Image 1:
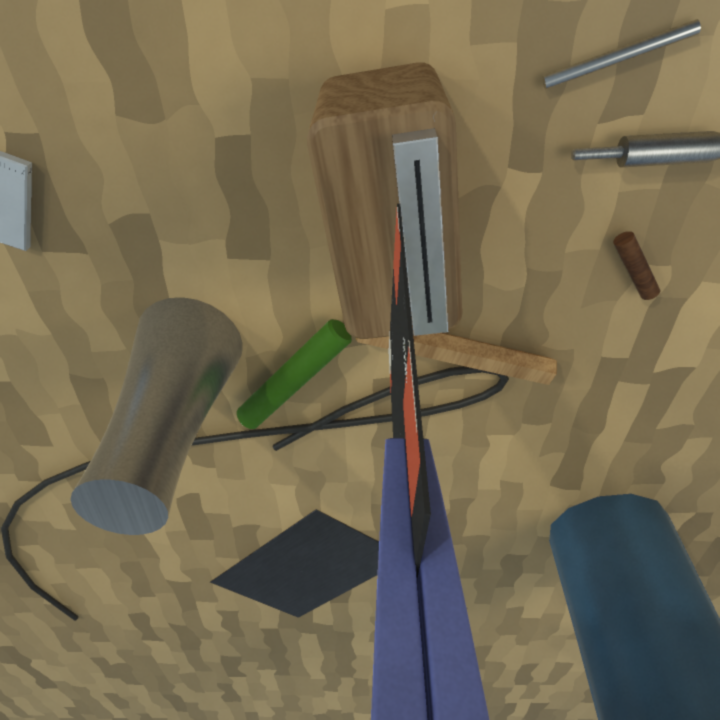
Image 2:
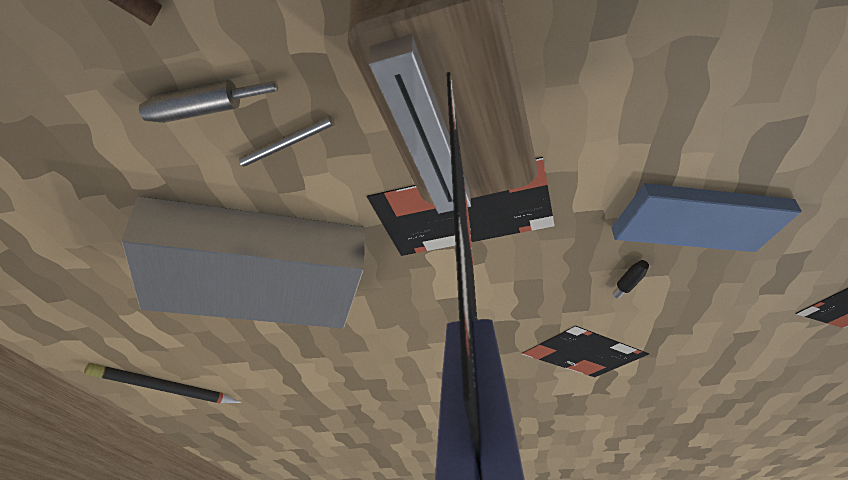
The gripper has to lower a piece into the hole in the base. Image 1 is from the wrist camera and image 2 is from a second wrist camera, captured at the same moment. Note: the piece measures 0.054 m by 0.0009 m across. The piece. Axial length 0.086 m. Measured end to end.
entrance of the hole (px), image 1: (424, 250)
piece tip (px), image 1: (393, 286)
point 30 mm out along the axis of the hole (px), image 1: (433, 305)
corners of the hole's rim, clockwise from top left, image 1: (414, 163), (419, 162), (432, 320), (427, 321)
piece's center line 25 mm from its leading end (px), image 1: (397, 346)
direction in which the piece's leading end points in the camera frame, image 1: [0.00, -0.73, 0.68]
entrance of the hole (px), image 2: (427, 146)
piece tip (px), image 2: (459, 158)
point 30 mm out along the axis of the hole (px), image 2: (431, 225)
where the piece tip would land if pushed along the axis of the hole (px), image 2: (456, 128)
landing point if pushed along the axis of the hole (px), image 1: (392, 265)

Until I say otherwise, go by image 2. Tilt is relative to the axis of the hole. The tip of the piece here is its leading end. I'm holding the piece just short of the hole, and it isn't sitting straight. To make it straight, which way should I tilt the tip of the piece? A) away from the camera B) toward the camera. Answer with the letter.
B

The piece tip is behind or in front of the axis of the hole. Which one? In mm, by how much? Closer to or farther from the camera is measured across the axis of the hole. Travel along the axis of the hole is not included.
6.0 mm in front

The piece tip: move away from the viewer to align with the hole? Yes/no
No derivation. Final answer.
yes

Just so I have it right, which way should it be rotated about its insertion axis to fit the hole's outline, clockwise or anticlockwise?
Anticlockwise

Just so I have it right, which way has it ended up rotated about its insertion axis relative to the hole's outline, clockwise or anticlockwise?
Clockwise

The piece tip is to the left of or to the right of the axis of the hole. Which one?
right

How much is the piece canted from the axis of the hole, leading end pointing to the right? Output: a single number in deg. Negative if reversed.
1
